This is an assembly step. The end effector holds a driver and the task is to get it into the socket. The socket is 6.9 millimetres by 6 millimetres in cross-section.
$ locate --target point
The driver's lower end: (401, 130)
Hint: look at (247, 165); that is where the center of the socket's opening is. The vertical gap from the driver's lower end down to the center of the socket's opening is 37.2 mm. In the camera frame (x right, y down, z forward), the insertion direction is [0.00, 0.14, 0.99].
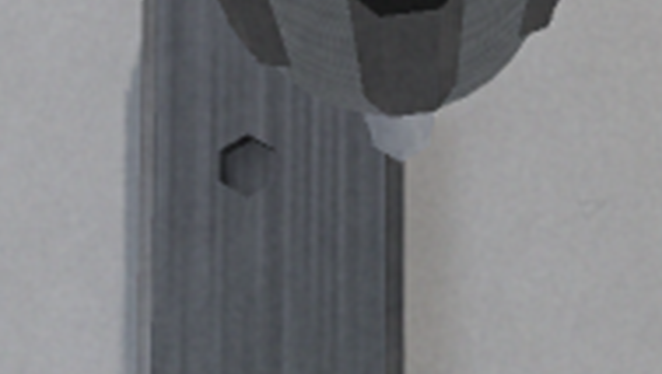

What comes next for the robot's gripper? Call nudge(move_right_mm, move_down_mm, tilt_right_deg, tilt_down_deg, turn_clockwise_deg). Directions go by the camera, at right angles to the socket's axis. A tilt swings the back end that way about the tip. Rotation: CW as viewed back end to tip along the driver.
nudge(-17.5, 0.3, -1, 2, 0)

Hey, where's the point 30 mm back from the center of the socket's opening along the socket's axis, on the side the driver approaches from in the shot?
(220, 140)

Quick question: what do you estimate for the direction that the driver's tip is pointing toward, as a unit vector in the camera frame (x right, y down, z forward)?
[-0.01, 0.18, 0.98]

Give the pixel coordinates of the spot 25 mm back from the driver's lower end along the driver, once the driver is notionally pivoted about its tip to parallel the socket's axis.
(395, 101)

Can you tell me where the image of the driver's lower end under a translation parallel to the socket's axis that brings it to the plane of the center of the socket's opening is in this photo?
(409, 162)

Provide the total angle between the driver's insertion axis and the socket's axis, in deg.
2°
